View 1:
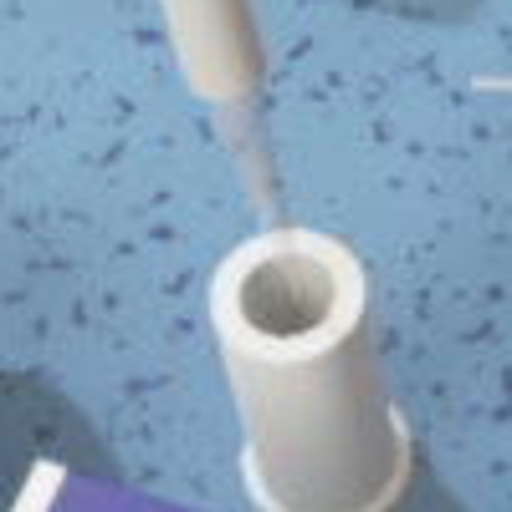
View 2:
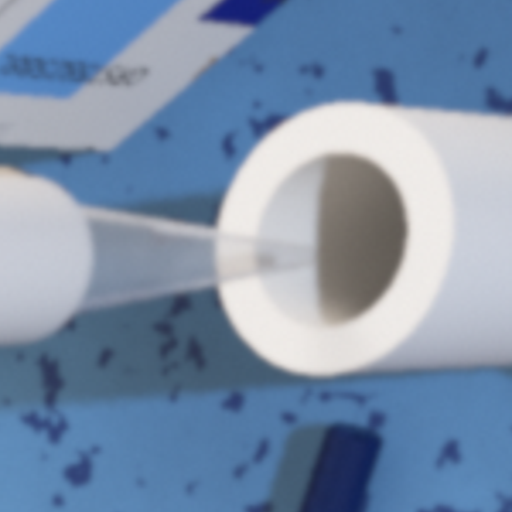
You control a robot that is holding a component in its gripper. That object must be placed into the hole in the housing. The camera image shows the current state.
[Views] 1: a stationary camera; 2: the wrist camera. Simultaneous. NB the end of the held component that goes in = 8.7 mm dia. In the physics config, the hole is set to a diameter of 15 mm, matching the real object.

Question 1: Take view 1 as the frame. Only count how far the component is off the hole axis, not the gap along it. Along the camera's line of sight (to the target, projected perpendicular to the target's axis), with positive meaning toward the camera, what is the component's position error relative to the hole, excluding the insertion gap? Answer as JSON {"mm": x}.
{"mm": 0.8}

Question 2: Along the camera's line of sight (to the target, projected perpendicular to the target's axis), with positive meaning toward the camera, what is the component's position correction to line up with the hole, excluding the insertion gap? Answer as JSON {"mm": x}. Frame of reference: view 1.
{"mm": -0.8}

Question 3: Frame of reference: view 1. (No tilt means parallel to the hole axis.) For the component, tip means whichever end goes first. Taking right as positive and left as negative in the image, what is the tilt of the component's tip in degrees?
3°

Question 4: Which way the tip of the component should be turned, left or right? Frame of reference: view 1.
It should be turned to the left.

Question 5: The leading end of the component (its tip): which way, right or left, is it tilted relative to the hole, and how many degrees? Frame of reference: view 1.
Right, 3°

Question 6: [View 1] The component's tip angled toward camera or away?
toward

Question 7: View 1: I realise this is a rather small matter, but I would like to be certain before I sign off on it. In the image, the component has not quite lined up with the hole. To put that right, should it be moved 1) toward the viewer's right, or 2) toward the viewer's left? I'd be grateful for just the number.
2

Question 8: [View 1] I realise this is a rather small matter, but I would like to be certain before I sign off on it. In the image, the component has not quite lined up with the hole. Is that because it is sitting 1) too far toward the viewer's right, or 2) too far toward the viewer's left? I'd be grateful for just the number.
1

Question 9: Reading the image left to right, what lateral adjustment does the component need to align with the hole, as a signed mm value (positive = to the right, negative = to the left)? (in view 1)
-1.7 mm
